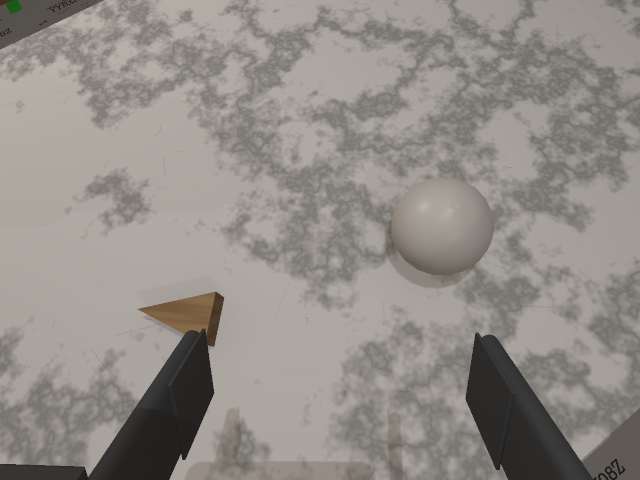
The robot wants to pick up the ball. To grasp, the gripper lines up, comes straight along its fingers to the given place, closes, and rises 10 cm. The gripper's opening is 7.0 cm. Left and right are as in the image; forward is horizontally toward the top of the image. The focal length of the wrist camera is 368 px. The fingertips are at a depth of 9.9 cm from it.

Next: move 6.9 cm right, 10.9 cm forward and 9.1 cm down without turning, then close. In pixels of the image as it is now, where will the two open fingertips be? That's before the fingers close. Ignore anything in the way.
[391, 174] and [510, 174]

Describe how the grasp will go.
It slips out of the fingers as they lift.

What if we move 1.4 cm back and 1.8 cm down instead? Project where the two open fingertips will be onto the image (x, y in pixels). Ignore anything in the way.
[224, 411] and [456, 417]

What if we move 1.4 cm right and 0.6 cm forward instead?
[262, 340] and [520, 344]
